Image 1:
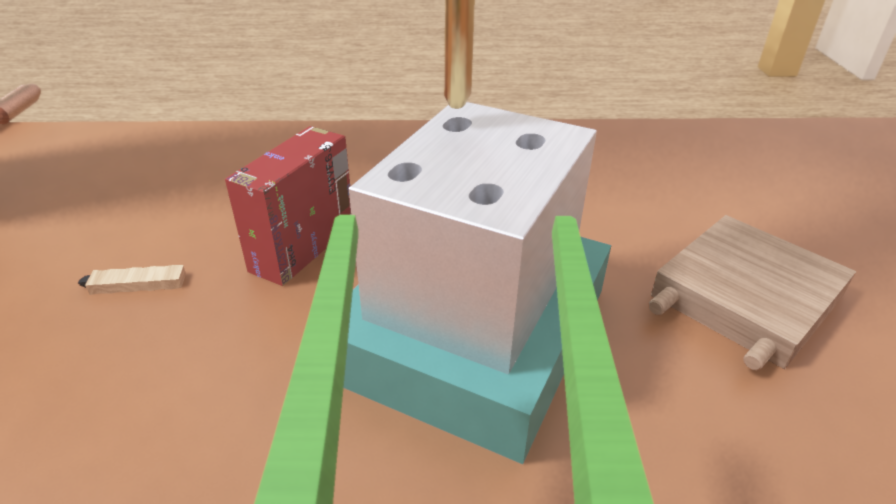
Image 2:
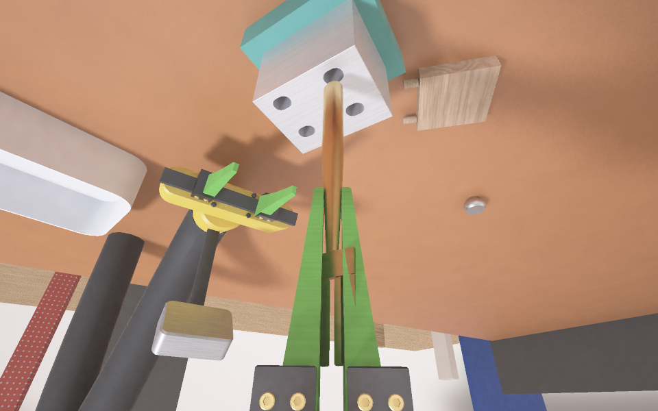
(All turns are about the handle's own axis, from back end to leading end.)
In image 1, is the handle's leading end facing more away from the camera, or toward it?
away
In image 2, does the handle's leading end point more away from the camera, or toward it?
away
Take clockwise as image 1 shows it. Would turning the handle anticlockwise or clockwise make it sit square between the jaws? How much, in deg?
30° clockwise
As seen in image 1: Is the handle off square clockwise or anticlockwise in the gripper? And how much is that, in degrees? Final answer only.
30° anticlockwise
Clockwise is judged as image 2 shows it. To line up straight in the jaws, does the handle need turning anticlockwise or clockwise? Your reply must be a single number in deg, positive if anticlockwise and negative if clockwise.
-30
